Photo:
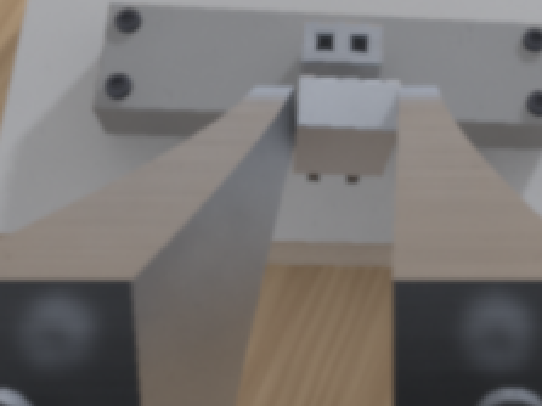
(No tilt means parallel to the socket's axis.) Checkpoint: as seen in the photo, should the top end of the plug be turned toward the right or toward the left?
left
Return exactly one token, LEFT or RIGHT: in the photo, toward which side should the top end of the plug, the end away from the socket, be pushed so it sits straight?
LEFT
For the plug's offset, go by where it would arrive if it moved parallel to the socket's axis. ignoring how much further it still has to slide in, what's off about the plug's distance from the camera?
it's too close
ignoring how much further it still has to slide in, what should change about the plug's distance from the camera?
make it farther
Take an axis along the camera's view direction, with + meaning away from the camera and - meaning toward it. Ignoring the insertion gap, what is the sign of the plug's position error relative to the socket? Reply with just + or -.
-
